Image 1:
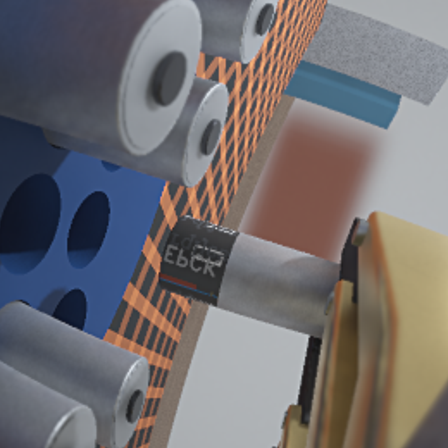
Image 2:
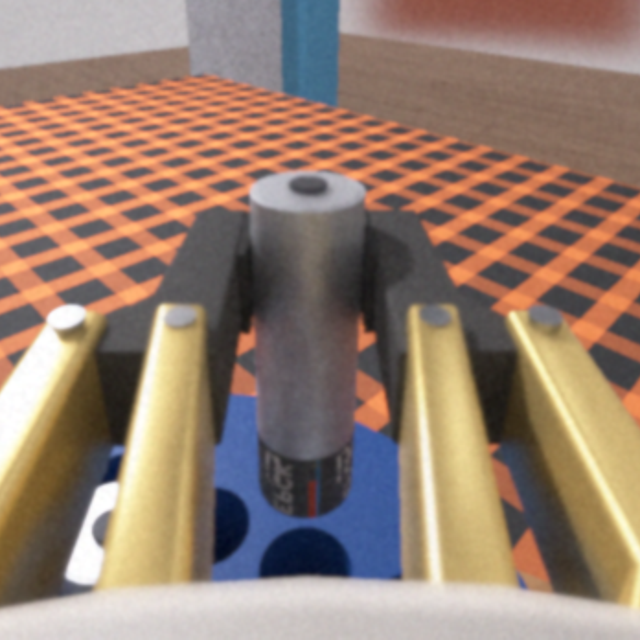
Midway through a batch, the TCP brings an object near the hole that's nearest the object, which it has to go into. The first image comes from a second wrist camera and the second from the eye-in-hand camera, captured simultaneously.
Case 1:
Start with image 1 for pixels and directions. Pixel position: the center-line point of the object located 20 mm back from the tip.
(241, 274)

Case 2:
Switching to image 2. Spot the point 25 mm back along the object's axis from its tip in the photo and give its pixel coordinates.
(306, 389)

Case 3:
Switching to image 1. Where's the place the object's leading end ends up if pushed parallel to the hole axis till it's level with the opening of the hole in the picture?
(97, 224)

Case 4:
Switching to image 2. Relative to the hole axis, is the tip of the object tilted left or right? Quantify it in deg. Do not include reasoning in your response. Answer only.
0°

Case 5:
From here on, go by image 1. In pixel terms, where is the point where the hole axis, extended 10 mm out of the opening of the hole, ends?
(118, 241)

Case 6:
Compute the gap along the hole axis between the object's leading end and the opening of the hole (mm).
25

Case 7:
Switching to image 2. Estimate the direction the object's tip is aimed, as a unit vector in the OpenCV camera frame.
[-0.01, 0.93, 0.36]

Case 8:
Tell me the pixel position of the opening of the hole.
(305, 570)

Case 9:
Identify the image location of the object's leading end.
(305, 478)

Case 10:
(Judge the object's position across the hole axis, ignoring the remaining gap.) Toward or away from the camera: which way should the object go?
Toward the camera

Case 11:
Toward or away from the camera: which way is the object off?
Away from the camera

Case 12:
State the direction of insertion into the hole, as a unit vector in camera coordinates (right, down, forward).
[-0.01, 0.92, 0.40]

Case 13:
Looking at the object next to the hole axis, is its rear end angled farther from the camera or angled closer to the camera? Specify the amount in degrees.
2° farther

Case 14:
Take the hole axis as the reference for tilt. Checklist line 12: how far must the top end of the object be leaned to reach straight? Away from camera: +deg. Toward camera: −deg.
-2°

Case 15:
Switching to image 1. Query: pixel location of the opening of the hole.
(89, 230)

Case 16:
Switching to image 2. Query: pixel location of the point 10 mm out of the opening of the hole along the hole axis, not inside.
(305, 541)

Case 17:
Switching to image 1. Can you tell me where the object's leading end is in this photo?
(172, 251)

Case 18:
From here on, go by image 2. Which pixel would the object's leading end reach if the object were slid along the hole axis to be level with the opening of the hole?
(305, 552)
